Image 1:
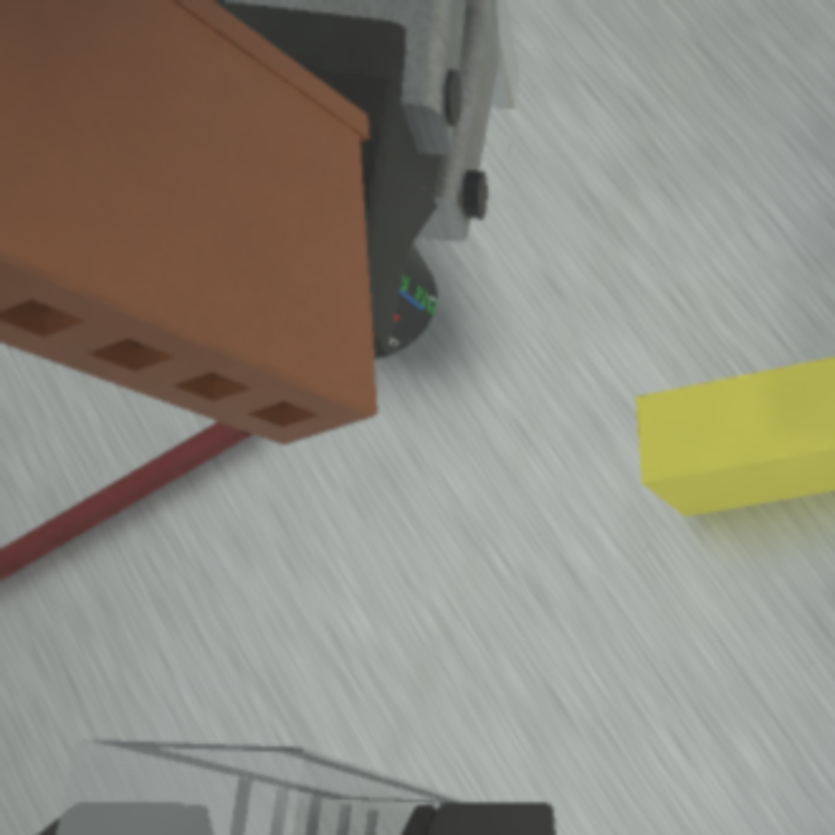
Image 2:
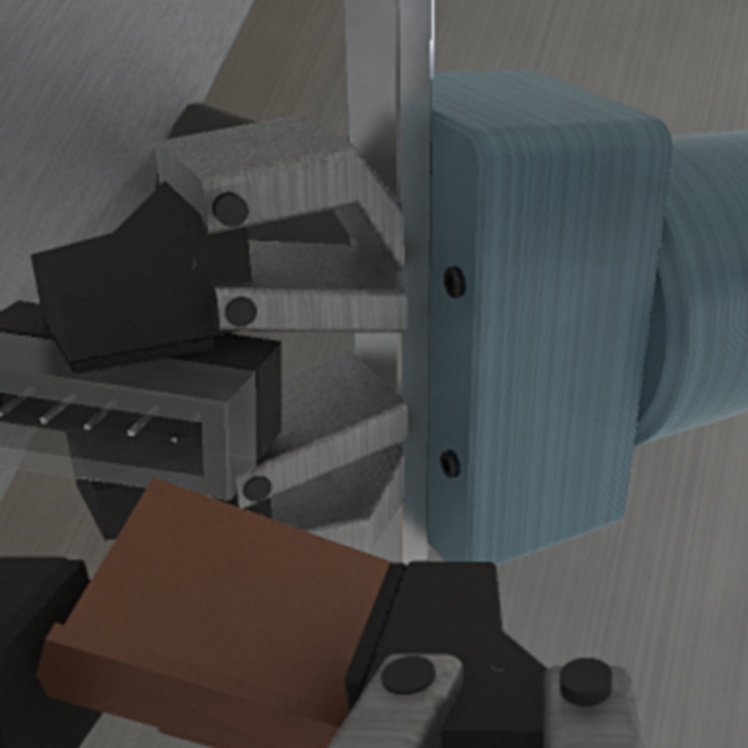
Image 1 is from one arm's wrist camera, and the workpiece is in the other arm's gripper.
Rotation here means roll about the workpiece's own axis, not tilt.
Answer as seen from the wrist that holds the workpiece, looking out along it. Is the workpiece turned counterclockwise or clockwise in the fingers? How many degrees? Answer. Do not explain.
Clockwise, 27°
